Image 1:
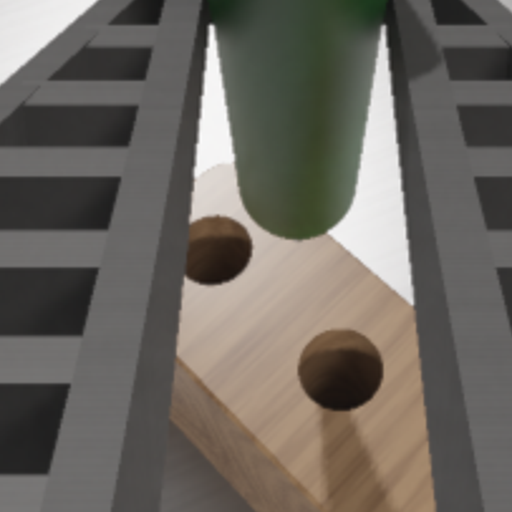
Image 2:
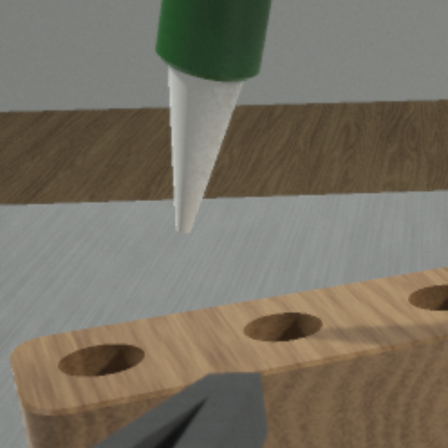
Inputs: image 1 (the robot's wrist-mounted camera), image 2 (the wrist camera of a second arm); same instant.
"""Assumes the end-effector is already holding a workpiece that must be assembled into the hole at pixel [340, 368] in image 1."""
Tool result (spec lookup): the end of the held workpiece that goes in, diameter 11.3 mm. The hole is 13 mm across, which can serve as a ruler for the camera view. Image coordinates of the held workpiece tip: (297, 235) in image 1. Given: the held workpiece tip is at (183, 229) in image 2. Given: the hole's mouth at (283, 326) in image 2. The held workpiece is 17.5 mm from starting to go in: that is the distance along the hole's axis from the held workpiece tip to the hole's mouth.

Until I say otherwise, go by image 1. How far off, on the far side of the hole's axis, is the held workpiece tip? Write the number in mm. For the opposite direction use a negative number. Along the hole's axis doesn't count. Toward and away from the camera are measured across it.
12.9

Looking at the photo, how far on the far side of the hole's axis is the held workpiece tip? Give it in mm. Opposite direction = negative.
12.9

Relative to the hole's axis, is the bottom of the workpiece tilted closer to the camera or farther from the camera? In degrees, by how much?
16° farther

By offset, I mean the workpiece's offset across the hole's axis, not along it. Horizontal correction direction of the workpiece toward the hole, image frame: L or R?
R

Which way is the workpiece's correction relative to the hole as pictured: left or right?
Right

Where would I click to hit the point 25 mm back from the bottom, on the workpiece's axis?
(297, 187)

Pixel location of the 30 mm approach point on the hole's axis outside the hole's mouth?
(337, 270)

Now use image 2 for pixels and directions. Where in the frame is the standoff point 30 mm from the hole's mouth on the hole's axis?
(263, 149)

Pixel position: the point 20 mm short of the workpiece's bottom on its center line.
(200, 110)

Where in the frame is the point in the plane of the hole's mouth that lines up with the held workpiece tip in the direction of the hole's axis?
(197, 331)

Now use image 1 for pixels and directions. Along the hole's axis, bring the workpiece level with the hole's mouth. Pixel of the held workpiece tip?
(302, 292)
